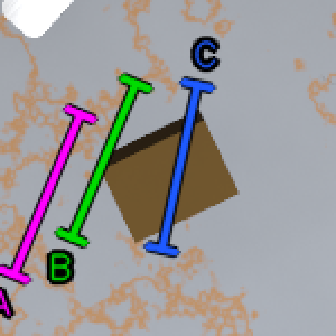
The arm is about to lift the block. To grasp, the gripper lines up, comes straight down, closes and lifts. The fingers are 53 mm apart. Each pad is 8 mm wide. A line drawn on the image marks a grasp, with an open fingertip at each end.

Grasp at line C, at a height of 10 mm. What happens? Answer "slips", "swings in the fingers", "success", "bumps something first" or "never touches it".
success
